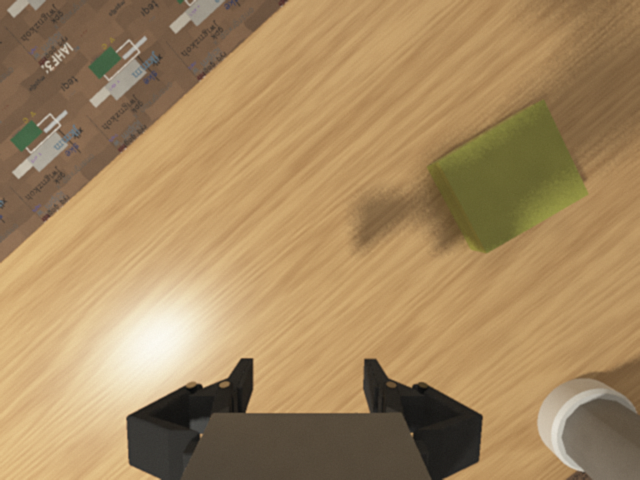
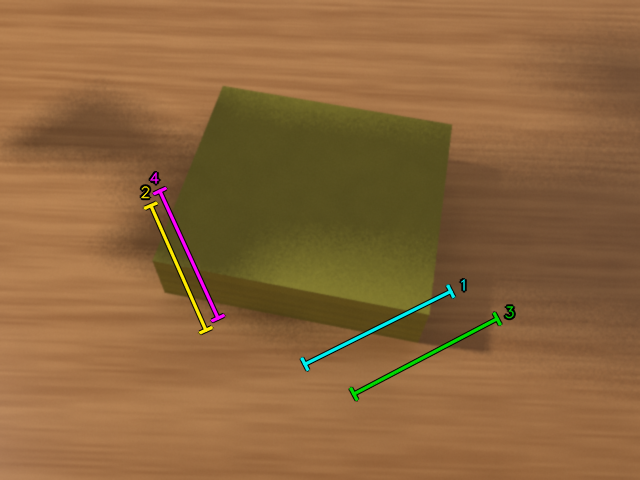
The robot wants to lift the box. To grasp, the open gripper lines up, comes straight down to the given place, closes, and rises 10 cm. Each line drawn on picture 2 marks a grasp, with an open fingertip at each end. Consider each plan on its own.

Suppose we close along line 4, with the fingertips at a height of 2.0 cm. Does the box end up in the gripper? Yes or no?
No

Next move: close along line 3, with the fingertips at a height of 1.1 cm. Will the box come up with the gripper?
No
